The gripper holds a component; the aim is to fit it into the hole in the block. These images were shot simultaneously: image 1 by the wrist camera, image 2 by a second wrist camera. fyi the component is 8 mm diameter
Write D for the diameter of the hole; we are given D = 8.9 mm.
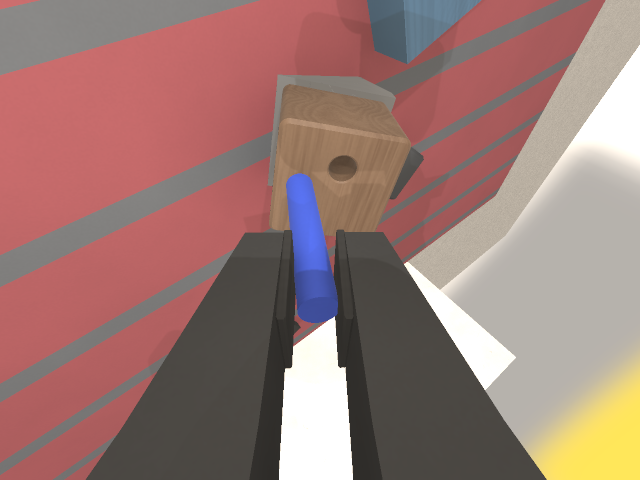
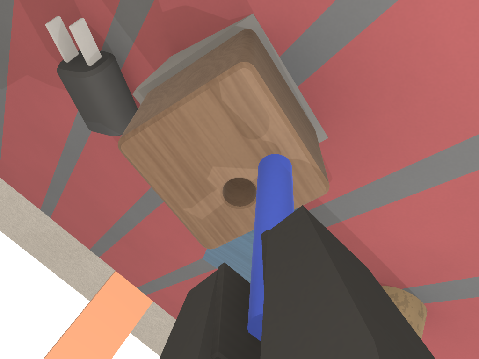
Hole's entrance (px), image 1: [342, 169]
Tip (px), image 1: [299, 185]
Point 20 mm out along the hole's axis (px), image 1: [352, 207]
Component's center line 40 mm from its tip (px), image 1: [315, 288]
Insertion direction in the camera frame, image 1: [-0.06, -0.67, 0.74]
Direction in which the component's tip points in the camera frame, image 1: [-0.13, -0.65, 0.75]
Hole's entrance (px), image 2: [239, 193]
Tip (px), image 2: [275, 168]
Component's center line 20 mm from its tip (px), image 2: [274, 223]
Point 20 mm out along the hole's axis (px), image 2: [235, 242]
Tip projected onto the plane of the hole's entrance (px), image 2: [274, 157]
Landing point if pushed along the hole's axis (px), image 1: [299, 176]
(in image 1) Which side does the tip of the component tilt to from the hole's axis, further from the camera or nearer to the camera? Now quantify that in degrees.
Further, 1°
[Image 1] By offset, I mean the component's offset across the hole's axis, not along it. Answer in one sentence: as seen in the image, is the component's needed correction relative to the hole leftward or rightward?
Its needed correction is rightward.
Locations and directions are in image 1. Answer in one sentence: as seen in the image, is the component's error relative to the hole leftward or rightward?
Its error is leftward.
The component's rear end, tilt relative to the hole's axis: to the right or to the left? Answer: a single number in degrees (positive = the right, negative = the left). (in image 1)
4
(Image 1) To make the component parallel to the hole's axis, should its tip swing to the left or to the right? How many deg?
Right, 4°
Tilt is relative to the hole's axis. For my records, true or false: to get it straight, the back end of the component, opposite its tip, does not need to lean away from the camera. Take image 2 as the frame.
True
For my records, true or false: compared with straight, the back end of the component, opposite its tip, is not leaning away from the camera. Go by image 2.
False
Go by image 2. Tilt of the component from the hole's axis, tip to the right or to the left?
Right
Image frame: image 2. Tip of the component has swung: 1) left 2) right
2
